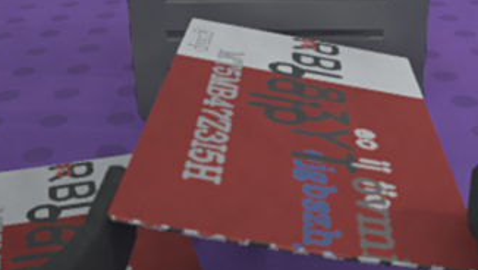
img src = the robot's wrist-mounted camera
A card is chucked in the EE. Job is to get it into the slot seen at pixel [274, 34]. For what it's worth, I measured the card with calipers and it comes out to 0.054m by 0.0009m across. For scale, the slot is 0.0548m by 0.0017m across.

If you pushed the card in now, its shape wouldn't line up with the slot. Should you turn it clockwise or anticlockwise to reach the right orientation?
Turn it anticlockwise.
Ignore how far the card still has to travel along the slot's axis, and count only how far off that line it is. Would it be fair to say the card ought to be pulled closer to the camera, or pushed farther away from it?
pushed
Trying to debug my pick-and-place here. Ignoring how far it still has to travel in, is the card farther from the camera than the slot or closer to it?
Closer
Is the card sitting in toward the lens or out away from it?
in
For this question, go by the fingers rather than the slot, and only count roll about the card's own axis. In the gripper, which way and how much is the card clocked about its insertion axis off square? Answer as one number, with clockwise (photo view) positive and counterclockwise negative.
12°
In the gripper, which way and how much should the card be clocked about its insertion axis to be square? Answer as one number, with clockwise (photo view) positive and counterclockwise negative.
-12°
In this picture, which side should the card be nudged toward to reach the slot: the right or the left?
It should be nudged toward the left.
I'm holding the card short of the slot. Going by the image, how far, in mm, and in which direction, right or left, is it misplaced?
6.6 mm, right
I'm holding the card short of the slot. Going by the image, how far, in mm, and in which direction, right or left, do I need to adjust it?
6.6 mm, left
